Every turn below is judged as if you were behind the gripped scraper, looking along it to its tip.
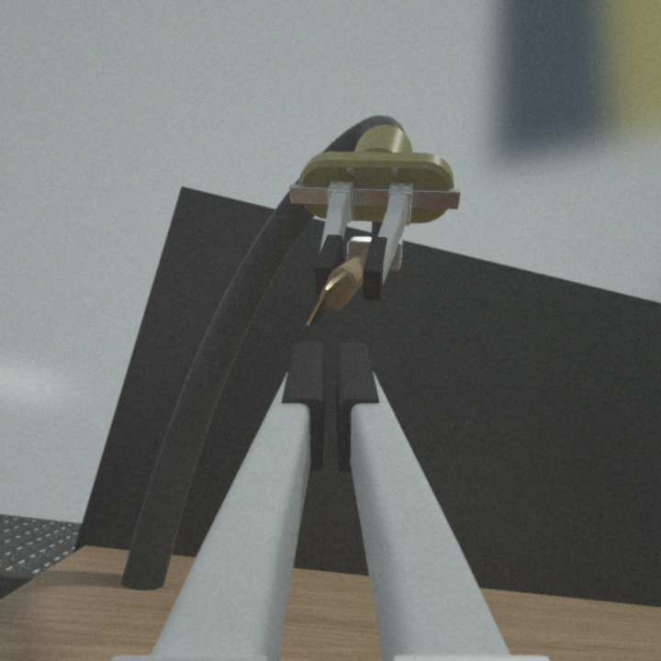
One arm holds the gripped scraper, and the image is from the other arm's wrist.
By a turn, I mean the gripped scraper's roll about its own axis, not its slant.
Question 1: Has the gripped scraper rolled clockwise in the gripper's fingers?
No
